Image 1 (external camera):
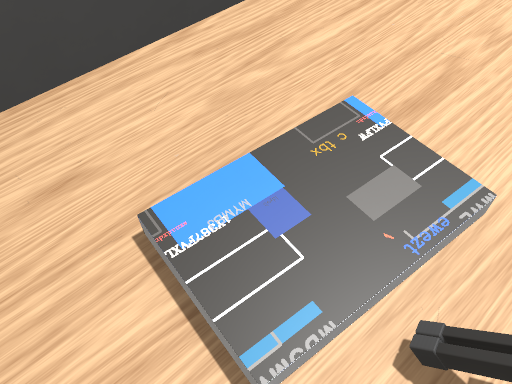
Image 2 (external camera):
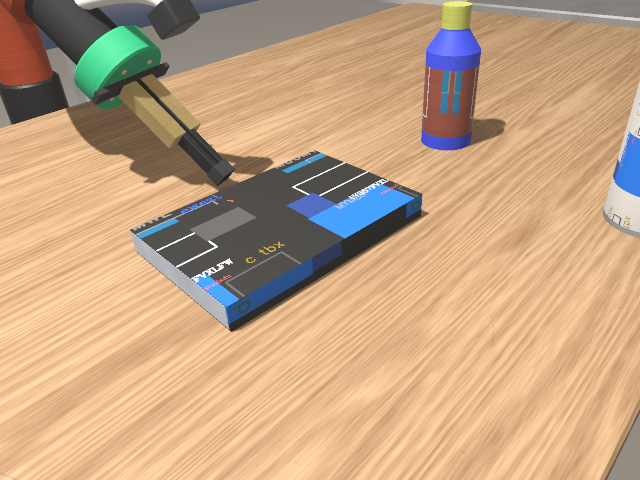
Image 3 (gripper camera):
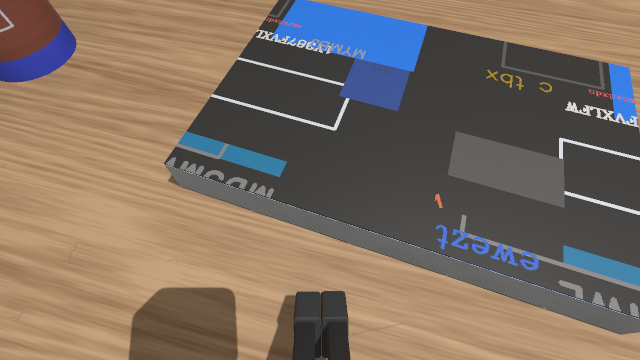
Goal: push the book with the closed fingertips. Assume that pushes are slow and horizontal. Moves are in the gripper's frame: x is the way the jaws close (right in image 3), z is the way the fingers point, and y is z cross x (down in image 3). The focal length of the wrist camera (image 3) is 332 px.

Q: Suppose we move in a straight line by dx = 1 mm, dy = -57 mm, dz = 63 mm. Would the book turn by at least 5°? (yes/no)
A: yes
